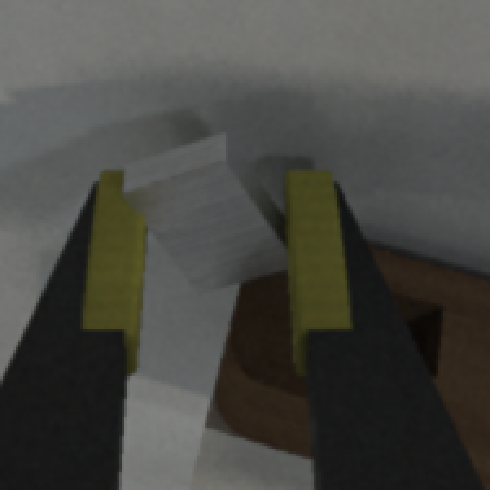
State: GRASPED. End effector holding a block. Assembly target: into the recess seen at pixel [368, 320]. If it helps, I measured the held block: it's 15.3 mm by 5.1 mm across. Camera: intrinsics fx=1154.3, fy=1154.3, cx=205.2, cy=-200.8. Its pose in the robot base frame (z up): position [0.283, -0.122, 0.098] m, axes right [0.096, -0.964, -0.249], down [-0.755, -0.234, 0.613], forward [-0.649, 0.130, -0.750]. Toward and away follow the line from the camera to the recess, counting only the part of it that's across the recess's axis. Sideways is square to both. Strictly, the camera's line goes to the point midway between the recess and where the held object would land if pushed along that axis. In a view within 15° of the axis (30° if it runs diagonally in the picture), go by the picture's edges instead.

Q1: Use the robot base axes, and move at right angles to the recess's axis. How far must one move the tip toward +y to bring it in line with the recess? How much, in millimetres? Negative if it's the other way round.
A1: -18.2
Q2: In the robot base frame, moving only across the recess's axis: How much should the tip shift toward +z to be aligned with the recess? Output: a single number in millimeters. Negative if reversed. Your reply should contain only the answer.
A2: 0.4
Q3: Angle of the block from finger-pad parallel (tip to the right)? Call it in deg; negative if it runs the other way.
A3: 26
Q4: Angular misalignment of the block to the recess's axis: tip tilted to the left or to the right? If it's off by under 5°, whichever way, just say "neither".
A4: right
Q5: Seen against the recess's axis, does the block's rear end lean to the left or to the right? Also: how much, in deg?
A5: left, 34°
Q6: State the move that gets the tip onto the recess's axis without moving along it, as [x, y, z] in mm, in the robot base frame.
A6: [0.0, -18.2, 0.4]
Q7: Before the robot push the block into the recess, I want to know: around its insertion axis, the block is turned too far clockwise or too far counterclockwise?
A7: Too far counterclockwise
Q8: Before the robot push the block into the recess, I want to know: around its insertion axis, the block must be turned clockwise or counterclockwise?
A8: Clockwise
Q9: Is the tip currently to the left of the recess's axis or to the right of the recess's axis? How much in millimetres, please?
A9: left, 18.1 mm
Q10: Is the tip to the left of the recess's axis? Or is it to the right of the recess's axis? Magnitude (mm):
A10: left, 18.1 mm
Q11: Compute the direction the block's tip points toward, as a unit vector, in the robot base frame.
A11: [-0.83, -0.56, 0.03]
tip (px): x=248, y=265
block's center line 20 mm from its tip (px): x=184, y=177
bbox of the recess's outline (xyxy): [290, 265, 444, 378]
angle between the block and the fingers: 85°
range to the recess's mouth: 18.1 cm
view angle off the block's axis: 44°
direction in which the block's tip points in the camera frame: [0.45, 0.77, 0.45]
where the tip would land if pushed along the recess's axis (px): x=245, y=280
